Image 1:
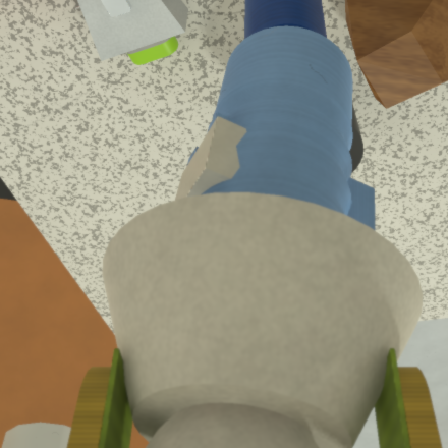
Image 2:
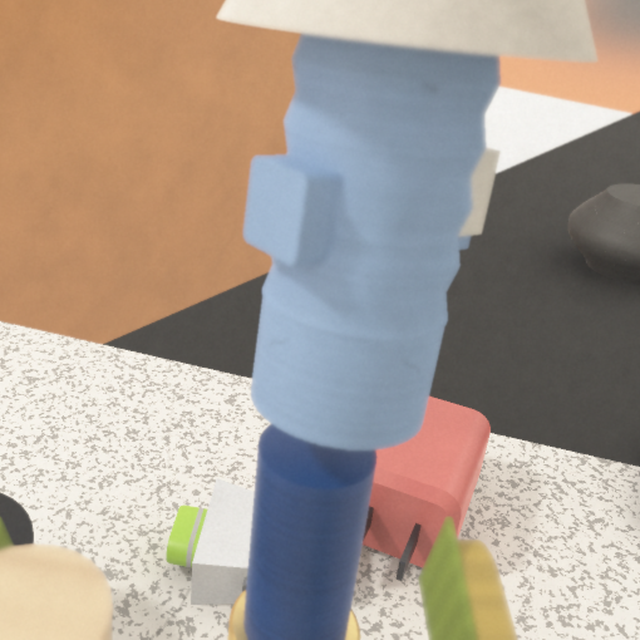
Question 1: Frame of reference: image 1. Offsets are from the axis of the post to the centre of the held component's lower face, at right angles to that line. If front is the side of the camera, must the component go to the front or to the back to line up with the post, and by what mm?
To the back, 1.9 mm.
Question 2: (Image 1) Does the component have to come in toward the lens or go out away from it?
out
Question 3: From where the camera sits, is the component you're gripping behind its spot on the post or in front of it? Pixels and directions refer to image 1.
In front
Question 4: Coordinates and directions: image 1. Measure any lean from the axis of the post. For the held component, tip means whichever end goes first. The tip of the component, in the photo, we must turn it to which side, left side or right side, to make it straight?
left
